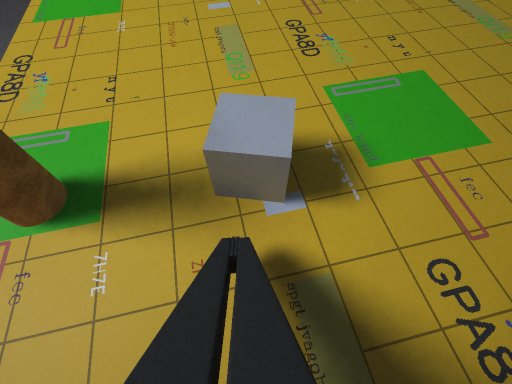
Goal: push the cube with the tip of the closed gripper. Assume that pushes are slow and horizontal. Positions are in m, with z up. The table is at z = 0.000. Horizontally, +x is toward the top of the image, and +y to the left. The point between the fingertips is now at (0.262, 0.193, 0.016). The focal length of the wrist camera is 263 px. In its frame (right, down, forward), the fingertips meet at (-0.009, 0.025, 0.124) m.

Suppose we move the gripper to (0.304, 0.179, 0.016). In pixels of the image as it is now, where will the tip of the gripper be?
(263, 172)

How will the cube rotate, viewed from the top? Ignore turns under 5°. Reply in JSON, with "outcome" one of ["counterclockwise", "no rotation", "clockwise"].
{"outcome": "counterclockwise"}
